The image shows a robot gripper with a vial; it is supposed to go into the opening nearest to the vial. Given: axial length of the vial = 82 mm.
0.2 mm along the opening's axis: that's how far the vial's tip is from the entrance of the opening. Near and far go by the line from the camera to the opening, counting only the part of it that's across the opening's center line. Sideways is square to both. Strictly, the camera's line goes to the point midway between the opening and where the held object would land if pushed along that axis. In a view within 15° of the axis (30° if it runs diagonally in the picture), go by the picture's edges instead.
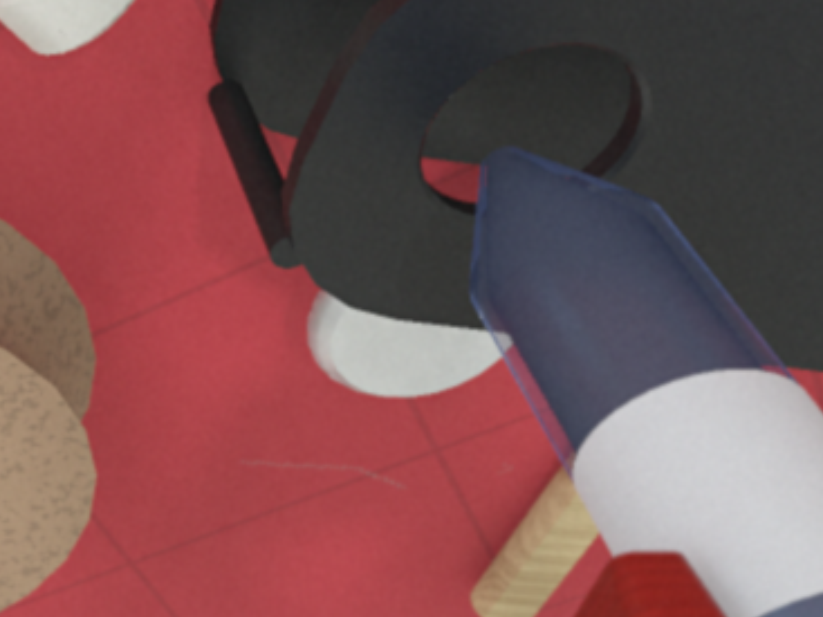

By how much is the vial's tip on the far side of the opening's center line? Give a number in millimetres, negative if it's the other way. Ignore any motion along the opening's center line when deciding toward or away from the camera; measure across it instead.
1

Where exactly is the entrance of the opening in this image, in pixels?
[532, 138]

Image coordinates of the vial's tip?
[502, 164]

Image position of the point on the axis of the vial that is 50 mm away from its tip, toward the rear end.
[750, 538]

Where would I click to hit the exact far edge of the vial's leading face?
[511, 177]

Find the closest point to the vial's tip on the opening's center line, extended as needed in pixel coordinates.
[533, 139]

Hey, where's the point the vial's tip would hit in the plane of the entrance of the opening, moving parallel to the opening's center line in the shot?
[502, 163]

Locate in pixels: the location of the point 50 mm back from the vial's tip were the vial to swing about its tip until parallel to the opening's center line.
[750, 538]
